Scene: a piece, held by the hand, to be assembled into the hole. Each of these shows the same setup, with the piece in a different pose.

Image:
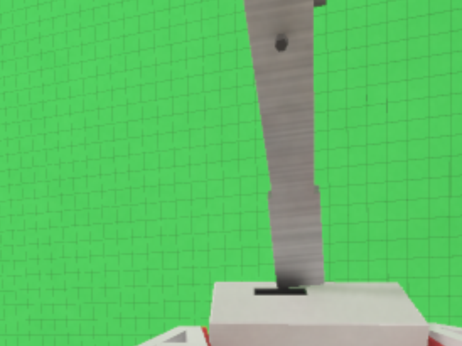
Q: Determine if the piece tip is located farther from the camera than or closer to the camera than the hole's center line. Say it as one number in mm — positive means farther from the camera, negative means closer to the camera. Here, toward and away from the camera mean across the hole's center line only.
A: 3
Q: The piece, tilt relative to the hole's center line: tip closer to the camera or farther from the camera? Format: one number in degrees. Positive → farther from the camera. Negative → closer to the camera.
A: 15
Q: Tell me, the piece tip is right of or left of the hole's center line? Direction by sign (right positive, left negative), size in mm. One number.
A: 4
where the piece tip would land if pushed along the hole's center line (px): (300, 287)

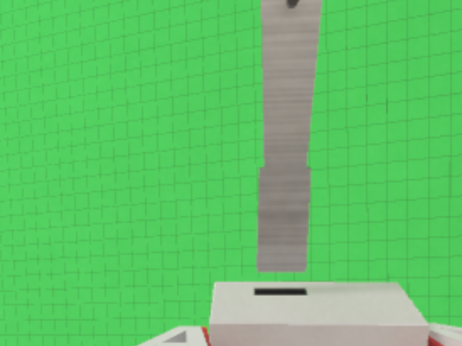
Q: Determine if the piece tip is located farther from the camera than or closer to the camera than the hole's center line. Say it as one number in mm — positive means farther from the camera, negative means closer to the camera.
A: 0
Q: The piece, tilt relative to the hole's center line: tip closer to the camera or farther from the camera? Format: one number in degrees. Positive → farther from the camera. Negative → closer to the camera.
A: 0
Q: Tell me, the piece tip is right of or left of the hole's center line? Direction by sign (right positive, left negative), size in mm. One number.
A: 0
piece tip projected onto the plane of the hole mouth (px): (280, 291)

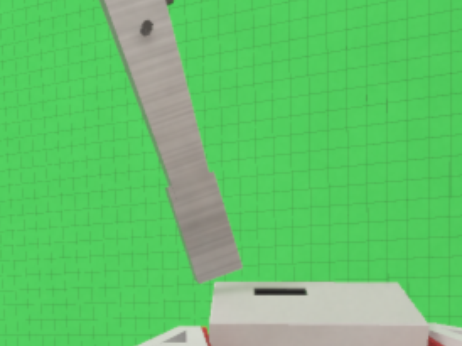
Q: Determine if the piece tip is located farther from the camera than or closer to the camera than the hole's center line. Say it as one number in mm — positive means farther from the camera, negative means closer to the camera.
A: 0
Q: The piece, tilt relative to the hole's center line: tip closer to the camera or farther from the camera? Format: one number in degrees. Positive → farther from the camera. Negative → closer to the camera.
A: -5
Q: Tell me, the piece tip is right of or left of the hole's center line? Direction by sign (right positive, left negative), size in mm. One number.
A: -12
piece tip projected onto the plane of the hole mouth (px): (218, 290)
